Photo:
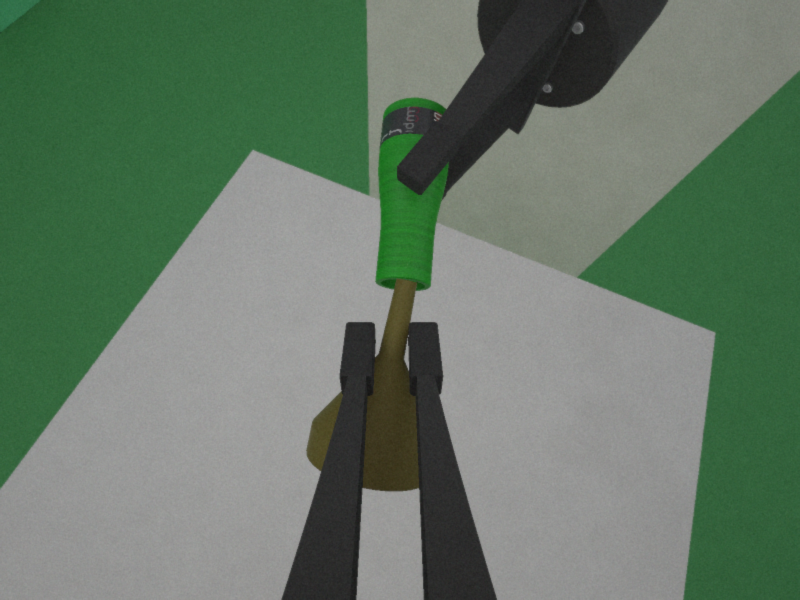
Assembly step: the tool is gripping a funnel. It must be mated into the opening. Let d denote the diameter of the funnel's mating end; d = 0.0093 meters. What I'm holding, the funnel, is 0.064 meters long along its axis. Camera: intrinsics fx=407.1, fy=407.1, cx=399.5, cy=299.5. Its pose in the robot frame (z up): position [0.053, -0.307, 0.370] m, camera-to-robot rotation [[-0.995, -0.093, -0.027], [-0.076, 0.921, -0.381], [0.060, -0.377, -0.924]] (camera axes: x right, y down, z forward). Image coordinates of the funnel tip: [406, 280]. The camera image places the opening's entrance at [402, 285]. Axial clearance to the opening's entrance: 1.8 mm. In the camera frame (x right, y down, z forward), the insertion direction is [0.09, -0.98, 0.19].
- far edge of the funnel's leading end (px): [407, 281]
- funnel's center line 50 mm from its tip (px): [378, 419]
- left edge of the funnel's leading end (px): [396, 278]
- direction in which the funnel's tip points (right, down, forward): [0.20, -0.98, 0.00]
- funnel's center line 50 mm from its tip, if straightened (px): [394, 427]
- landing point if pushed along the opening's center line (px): [407, 275]
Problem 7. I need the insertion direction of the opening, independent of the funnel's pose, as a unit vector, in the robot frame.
[0.00, -0.98, 0.20]
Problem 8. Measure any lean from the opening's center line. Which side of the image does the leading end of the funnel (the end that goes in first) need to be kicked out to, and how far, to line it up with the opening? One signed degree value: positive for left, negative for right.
7°
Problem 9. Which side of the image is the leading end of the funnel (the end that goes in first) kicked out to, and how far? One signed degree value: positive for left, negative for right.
-7°
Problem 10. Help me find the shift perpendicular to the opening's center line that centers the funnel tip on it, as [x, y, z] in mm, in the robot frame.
[0.8, -2.9, -14.4]
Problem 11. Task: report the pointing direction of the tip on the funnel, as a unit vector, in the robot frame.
[-0.11, -0.92, 0.38]
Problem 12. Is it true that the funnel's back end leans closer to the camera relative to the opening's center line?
no
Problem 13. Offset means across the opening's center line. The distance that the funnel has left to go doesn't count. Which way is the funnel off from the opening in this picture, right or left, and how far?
Right, 1 mm
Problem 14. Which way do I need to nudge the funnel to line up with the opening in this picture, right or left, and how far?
Left, 1 mm
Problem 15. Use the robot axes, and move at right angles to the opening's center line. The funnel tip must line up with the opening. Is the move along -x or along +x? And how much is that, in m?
+x, 0.001 m
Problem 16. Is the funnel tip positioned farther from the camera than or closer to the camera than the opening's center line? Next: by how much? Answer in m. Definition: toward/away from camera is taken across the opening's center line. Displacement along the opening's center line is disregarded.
closer, 0.015 m
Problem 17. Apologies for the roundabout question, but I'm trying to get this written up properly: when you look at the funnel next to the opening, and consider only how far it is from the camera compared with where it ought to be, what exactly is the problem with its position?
It's too close to the camera
